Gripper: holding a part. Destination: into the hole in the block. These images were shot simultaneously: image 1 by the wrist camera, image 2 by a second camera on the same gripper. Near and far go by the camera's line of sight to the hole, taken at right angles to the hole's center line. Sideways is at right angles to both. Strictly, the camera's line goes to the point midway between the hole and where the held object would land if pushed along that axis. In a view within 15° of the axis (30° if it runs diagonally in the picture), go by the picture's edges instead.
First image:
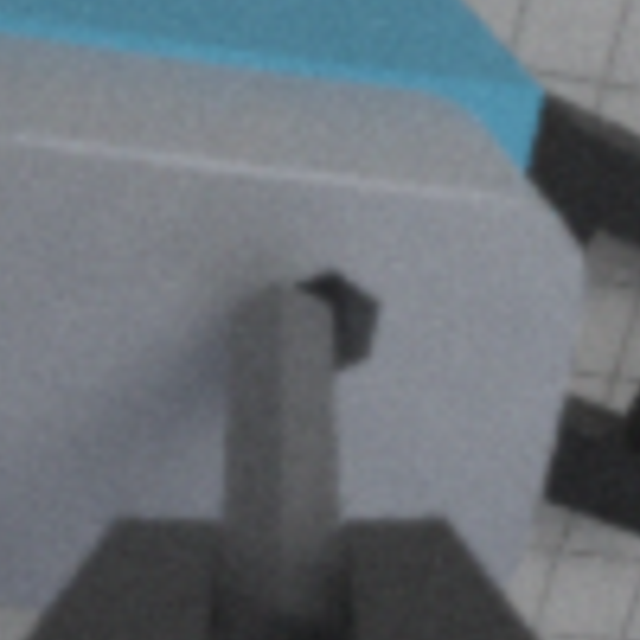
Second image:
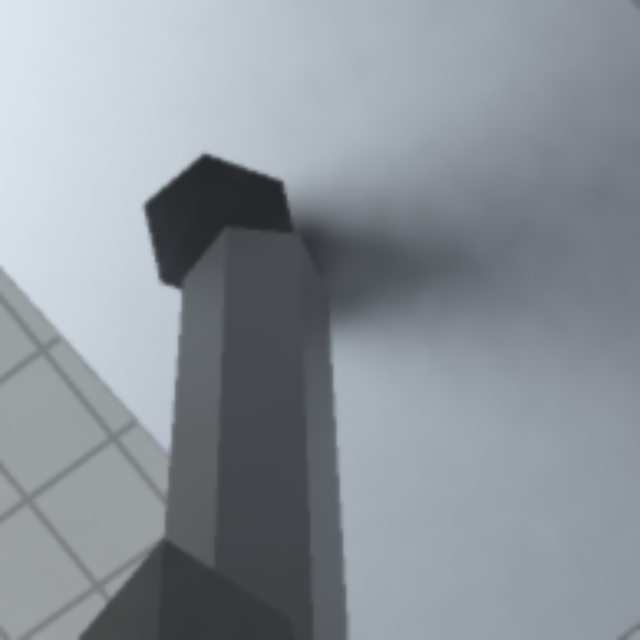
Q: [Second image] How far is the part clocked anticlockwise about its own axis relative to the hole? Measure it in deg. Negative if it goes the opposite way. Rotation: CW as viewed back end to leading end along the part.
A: 11
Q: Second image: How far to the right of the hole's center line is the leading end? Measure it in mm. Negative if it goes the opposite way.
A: 2.9
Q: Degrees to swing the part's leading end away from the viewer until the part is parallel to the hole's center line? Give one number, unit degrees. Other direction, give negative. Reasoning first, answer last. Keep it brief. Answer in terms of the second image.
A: Leading end at (255, 287)
20 mm back along its center line: (254, 494)
If it were straight, that would be at (200, 436)
The difference has a component of 35.6 px away from the viewer
At about 20.25 px/mm, that's 35.6 / 20.25 = 1.8 mm
Its back end leans asin(1.8 / 20) = 5° that way, so its leading end points toward the viewer
So: 5
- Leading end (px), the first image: (281, 330)
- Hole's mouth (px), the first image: (321, 326)
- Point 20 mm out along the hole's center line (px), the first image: (382, 447)
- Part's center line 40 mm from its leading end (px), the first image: (281, 588)
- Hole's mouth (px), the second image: (221, 232)
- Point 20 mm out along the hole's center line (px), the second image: (160, 368)
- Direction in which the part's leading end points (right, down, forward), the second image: [0.00, -0.28, 0.96]
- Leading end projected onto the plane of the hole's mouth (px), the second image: (259, 277)
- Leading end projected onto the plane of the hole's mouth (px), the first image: (277, 321)
